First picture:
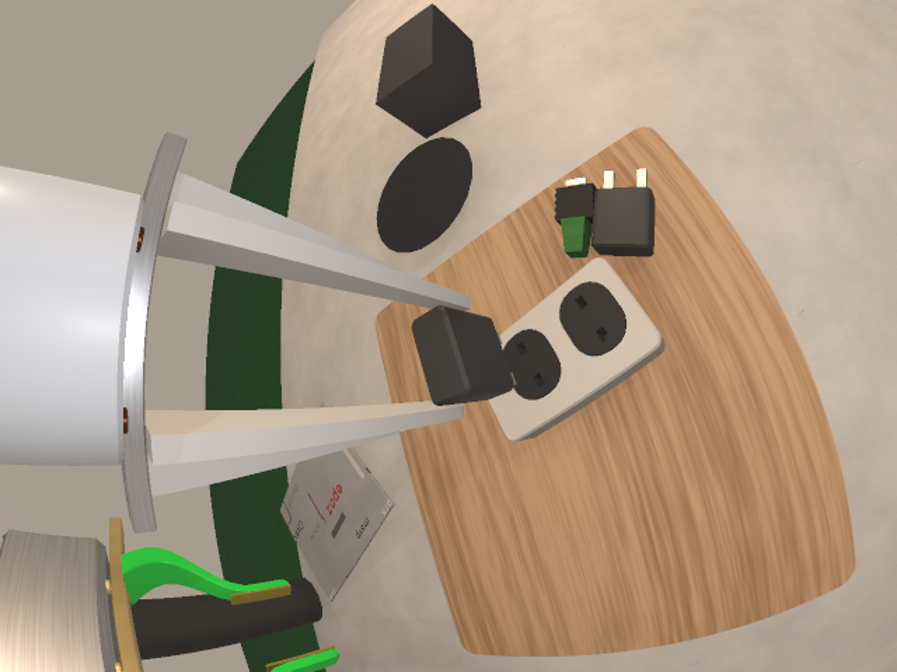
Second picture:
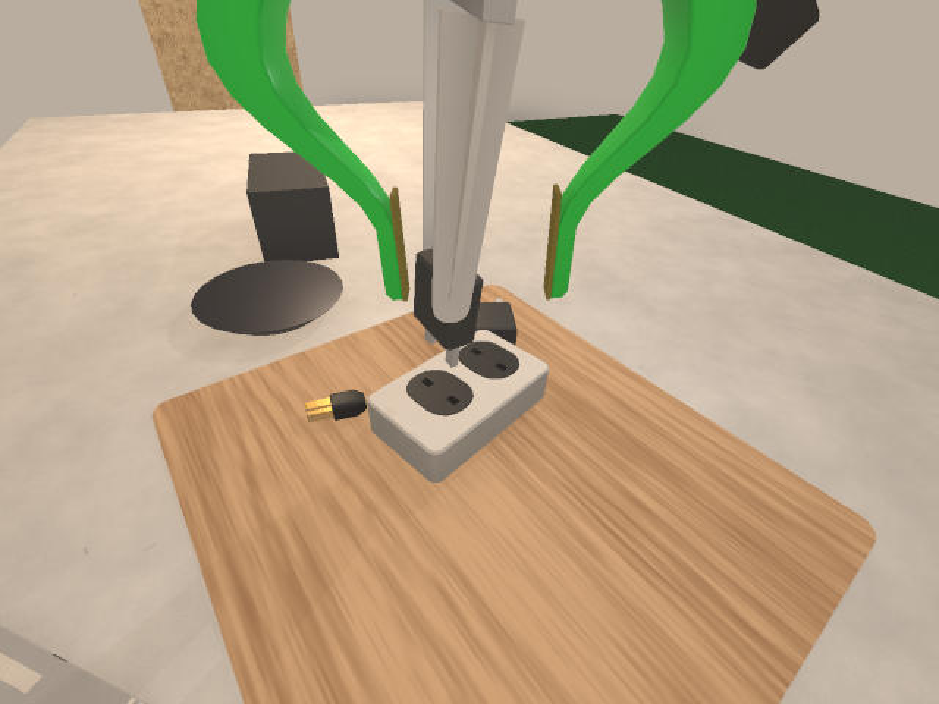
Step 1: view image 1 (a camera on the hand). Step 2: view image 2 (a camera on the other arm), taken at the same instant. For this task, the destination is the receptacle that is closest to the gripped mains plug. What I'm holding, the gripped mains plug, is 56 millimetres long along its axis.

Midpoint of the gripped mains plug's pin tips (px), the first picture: (504, 359)
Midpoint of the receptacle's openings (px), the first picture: (530, 364)
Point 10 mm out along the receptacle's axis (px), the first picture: (522, 362)
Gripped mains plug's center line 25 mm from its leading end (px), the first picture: (479, 358)
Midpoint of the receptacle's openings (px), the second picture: (439, 391)
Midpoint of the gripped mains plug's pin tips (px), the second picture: (440, 352)
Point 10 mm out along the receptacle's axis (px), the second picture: (439, 378)
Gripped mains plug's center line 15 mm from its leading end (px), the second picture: (442, 331)
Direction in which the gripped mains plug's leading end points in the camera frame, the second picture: [-0.11, 0.75, 0.65]
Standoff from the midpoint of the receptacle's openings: 2.97 cm
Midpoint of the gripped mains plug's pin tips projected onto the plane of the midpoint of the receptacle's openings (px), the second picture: (440, 391)
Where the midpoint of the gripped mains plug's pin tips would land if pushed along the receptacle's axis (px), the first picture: (530, 364)
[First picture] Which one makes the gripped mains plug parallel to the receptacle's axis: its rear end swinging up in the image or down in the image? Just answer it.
Up
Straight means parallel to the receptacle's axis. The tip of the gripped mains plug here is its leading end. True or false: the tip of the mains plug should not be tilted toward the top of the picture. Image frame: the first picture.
True
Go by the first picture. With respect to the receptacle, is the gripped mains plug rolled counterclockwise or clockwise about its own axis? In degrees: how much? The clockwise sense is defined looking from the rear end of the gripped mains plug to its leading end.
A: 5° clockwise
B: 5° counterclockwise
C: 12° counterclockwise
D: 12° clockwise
D
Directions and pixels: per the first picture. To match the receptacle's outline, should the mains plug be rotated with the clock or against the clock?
against
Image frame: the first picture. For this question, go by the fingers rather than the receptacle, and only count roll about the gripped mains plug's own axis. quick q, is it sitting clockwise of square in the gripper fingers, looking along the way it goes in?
no
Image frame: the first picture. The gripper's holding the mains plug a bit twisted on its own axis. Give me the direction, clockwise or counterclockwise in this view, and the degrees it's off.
Counterclockwise, 25°
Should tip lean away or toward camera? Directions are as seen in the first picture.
toward
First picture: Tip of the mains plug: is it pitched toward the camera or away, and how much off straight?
Away, 4°
